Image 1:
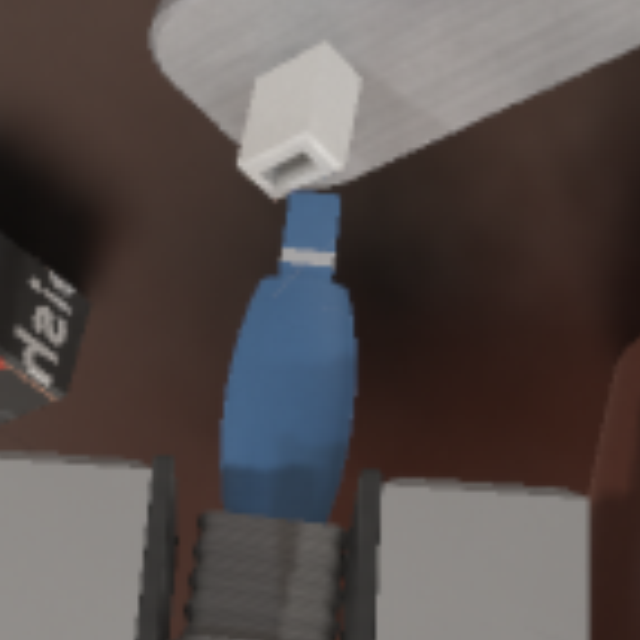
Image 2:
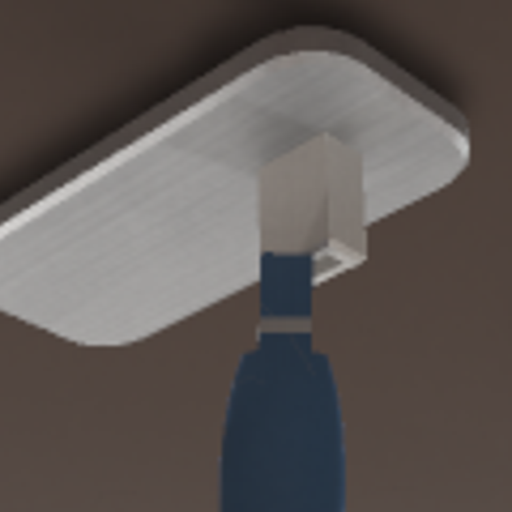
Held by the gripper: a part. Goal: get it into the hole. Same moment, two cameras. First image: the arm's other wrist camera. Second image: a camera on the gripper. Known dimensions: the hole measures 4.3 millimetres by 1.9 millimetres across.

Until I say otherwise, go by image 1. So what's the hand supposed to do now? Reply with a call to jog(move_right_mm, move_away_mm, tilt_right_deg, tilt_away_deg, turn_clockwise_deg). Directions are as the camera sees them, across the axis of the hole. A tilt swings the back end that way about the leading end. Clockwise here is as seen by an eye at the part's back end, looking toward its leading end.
jog(-2.3, -2.1, -3, -1, -44)
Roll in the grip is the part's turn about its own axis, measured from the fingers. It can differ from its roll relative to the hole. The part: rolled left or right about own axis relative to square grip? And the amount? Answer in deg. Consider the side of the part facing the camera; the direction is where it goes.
Can't tell exactly from this view: probably between 19 degrees left and 10 degrees right. I'd look again from closer, or from another side.
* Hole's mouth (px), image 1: (289, 170)
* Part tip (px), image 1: (315, 198)
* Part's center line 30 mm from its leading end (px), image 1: (270, 555)
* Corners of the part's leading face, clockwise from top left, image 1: (290, 189), (341, 195), (339, 207), (289, 201)
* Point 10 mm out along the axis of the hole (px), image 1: (267, 277)
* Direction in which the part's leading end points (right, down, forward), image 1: [0.15, -0.88, 0.45]
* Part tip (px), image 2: (286, 257)
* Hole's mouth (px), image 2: (313, 269)
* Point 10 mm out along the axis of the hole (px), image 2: (319, 391)
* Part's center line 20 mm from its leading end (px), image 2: (281, 508)
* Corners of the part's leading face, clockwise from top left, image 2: (261, 252), (313, 253), (311, 263), (260, 262)
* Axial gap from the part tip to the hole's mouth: 0.3 mm
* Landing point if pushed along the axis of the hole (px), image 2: (286, 254)
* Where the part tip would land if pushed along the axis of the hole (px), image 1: (315, 195)
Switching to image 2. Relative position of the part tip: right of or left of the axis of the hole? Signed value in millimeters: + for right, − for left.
-2.0
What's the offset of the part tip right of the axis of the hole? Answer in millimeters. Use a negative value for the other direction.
-2.0
